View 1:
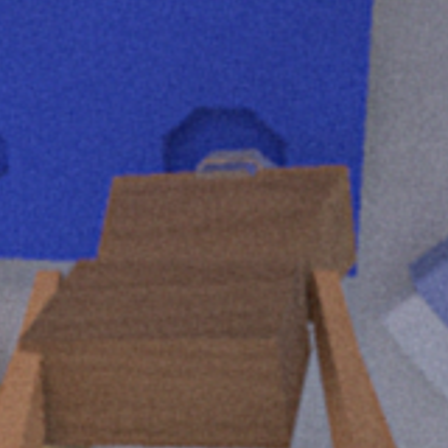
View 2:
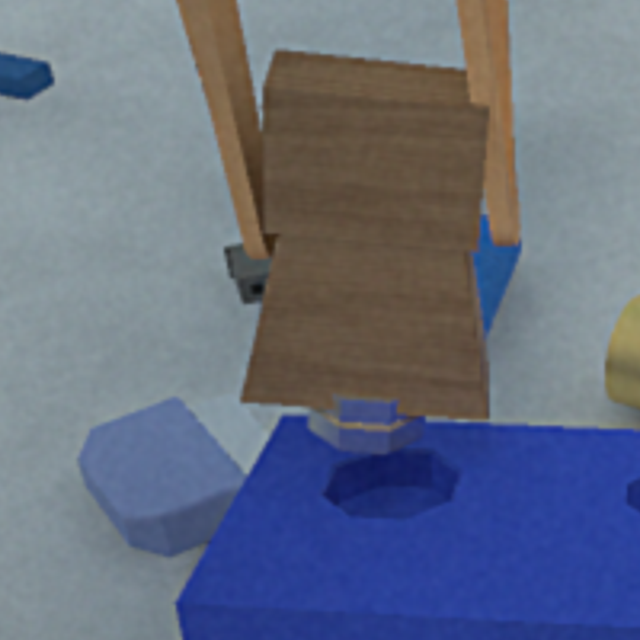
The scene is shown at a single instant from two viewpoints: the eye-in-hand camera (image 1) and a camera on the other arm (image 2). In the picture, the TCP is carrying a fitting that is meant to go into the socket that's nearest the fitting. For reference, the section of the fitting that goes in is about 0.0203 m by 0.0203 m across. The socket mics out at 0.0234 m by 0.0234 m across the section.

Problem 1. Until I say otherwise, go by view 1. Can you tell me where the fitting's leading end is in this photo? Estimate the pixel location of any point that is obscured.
(240, 200)

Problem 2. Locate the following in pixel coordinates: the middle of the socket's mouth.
(223, 164)

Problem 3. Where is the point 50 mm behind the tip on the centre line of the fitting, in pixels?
(177, 337)

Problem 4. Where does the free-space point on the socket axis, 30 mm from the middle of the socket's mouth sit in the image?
(212, 239)

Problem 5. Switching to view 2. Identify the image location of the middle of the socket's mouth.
(391, 481)

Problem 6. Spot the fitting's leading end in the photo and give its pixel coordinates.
(367, 422)

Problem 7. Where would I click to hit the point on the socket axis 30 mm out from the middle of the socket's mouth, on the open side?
(377, 333)

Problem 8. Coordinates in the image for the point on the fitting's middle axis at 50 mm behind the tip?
(377, 164)

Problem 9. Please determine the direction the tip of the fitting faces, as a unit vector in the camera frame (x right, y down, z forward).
[-0.13, 0.80, 0.59]

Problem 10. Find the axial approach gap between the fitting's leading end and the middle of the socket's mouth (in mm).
11.1 mm

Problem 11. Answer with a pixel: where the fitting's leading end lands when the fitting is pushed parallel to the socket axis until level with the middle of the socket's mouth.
(373, 474)

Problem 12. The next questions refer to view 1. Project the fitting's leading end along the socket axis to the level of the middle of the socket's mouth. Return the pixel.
(243, 175)

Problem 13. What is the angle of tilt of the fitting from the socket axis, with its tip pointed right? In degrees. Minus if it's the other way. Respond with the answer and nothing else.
8

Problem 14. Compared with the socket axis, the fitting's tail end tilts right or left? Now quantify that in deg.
Left, 8 deg

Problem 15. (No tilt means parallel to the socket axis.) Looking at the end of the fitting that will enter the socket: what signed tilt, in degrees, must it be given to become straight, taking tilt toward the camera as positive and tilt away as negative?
3°

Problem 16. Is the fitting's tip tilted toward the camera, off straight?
No.

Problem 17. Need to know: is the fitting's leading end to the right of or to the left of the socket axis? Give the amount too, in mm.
Right, 4.1 mm

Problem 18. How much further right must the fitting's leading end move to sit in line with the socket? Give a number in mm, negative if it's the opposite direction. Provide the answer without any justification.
-4.1

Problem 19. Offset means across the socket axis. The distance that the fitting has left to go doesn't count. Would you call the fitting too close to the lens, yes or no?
No

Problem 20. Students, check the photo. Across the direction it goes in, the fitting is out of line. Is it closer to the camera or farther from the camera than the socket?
Farther

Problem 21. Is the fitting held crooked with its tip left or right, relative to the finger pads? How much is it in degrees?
Right, 13 deg
